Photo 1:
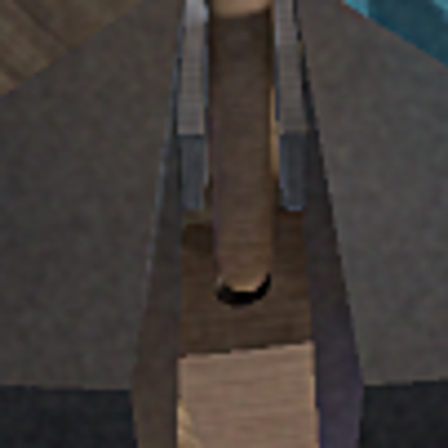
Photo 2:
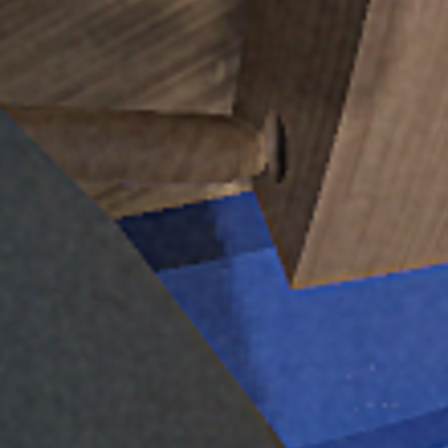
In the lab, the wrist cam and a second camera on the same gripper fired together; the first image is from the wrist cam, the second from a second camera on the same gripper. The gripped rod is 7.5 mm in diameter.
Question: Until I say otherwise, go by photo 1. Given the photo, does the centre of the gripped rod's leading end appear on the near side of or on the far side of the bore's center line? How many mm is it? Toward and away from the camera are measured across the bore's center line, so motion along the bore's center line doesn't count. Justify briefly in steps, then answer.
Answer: Photo 1: tip at [244, 278], bore at [242, 285]
Photo 2: tip at [257, 150], bore at [275, 146]
Let g be the gap along the axis, d the offset away from photo 1's camera, and s the offset to the right in photo 1
s ≈ 0.5 mm
In photo 1 it looks 0.9 mm out along the axis: 0.7 g + 0.71 d = 0.9
In photo 2 it looks 1.9 mm out along the axis: 0.94 g + 0.27 d - 0.19 s = 1.9
Solving: g = 2.5 mm, d = -1.2 mm
Final answer: 1.2 mm to the near side
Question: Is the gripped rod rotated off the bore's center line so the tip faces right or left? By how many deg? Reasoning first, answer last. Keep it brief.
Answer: Tip at [244, 278]
30 mm back along its center line: [241, 100]
If it were straight, that would be at [197, 104]
The difference has a component of 43.0 px right
At about 8.52 px/mm, that's 43.0 / 8.52 = 5.0 mm
Its rear end leans asin(5.0 / 30) = 10° that way, so its tip points left
Final answer: 10° left
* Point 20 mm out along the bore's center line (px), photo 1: [213, 178]
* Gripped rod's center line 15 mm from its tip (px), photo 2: [122, 146]
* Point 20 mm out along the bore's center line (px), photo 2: [93, 166]
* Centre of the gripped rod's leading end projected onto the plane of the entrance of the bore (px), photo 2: [279, 148]
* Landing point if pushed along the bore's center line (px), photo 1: [247, 290]
